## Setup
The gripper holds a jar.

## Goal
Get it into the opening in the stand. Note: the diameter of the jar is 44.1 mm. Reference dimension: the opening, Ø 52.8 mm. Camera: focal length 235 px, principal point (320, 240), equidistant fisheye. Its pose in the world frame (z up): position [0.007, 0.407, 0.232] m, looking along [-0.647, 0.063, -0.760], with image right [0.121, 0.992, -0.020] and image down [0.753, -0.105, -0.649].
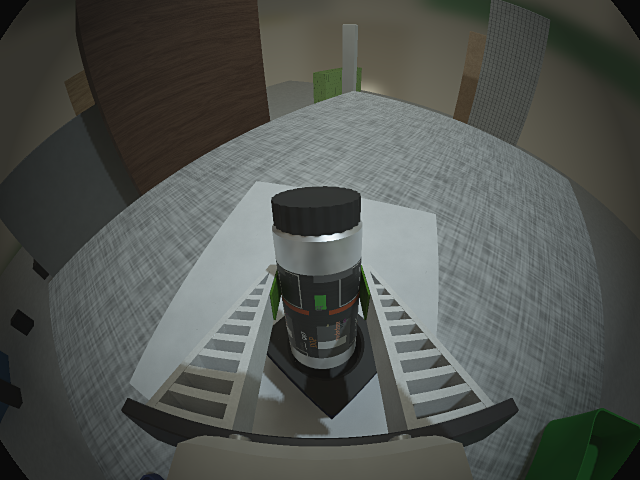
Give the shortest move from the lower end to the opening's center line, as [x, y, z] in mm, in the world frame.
[-3.5, 2.4, 0.0]
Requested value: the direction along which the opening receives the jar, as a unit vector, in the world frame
[0.00, 0.00, -1.00]
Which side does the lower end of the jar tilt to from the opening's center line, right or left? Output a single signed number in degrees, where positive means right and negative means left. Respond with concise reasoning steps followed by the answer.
Lower end at (323, 344)
50 mm back along its center line: (320, 286)
If it were straight, that would be at (322, 319)
The difference has a component of 2.0 px left
At about 1.9 px/mm, that's 2.0 / 1.9 = 1.1 mm
Its top leans asin(1.1 / 50) = 1° that way, so its lower end points right
So: 1
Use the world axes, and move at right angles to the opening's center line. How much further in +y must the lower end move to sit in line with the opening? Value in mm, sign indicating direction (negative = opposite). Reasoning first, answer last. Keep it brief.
Move right ≈ 2.0 mm, along [0.12, 0.99, 0.00]
Move down in the image ≈ -3.7 mm, along [0.99, -0.12, 0.00]
y: 2.0 × 0.99 + -3.7 × -0.12 = 2.4 mm
So: 2.4
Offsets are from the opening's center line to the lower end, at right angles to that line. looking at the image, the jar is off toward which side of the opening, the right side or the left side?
the left side
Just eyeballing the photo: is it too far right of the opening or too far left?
It's too far left.
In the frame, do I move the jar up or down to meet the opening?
up
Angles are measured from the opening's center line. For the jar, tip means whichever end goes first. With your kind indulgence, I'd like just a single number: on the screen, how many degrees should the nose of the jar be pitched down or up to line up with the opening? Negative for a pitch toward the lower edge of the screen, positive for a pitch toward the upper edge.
+25°
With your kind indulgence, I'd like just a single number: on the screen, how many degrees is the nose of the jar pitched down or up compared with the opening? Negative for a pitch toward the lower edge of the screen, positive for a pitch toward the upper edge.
-25°
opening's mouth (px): (325, 343)
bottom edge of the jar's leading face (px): (322, 368)
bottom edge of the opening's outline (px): (326, 378)
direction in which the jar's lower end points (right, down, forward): [0.04, 0.91, 0.41]
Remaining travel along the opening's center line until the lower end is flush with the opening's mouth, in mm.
Unclear at this size: roughly 0 to 15 mm. A closer look would help.
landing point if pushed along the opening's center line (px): (323, 348)
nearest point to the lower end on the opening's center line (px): (325, 339)
